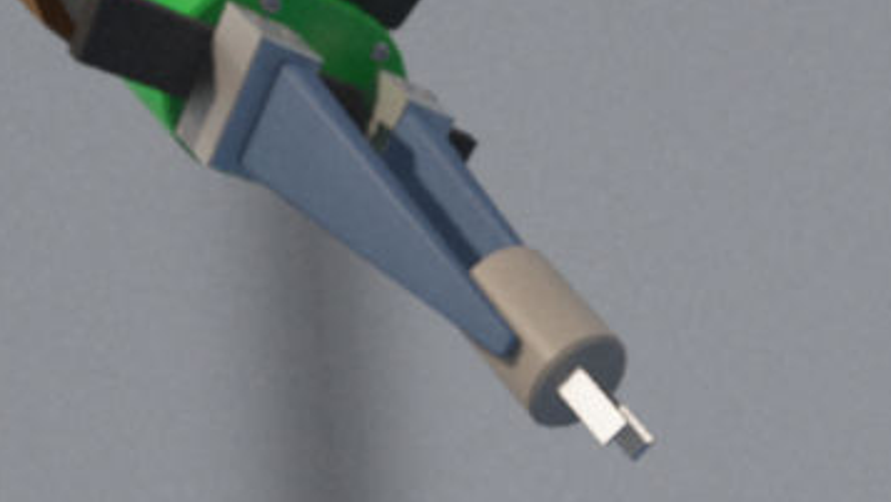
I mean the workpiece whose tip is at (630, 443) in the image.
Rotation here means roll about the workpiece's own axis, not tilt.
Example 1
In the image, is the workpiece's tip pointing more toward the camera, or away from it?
toward
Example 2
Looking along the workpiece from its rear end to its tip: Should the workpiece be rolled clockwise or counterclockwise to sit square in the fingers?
clockwise
